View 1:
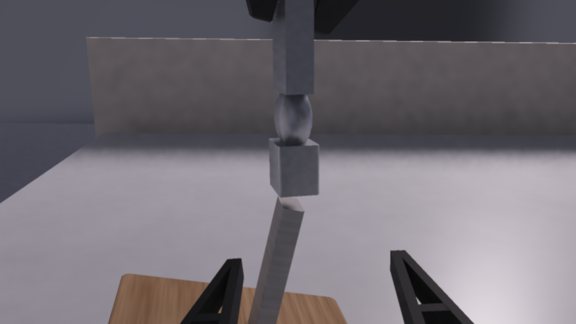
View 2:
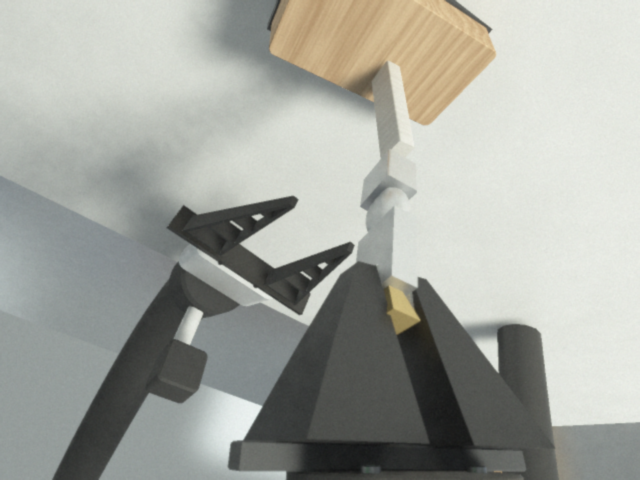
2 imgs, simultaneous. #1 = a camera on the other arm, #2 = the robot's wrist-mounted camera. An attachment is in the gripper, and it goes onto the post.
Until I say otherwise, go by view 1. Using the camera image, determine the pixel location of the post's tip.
(290, 203)
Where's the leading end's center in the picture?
(293, 189)
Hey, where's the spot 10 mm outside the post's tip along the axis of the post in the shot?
(296, 180)
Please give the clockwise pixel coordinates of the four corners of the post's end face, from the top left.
(277, 195), (297, 198), (305, 212), (283, 208)
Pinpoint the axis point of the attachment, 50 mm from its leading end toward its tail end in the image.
(292, 57)
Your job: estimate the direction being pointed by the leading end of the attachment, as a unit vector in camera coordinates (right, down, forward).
[0.01, 0.98, 0.21]
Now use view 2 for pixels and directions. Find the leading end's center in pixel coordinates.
(389, 172)
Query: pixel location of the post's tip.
(397, 154)
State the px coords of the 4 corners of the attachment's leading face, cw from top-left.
(389, 147), (417, 164), (389, 194), (362, 180)
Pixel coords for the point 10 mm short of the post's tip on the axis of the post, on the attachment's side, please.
(399, 171)
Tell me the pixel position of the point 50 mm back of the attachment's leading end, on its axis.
(384, 254)
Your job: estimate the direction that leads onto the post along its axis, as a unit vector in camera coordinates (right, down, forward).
[0.00, -0.85, 0.53]
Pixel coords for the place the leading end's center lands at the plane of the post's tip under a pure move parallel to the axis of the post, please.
(387, 160)
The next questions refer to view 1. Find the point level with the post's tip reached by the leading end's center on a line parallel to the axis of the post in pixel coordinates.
(289, 207)
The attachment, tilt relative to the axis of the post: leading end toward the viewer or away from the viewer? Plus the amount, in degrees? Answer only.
Toward, 1 degree
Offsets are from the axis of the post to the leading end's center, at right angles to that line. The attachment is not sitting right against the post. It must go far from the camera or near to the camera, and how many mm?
Far from the camera, by 5.4 mm.
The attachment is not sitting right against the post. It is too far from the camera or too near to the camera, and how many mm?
Too near to the camera, by 5.4 mm.
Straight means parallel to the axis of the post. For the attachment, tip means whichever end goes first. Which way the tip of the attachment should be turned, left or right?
It should be turned to the left.
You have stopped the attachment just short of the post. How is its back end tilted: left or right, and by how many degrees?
Left, 14°
